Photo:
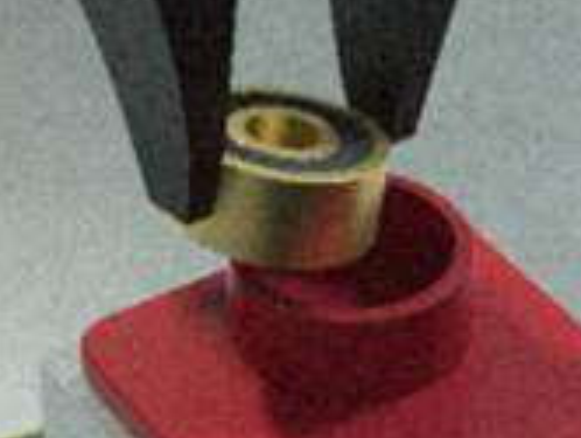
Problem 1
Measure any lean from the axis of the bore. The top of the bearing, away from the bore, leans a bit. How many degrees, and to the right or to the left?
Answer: 10° to the right

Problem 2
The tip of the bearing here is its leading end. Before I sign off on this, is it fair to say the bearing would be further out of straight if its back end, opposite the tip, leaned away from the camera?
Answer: Yes

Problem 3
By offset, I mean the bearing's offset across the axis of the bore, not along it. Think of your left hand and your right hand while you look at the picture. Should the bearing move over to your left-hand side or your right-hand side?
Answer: It should move over to the right-hand side.
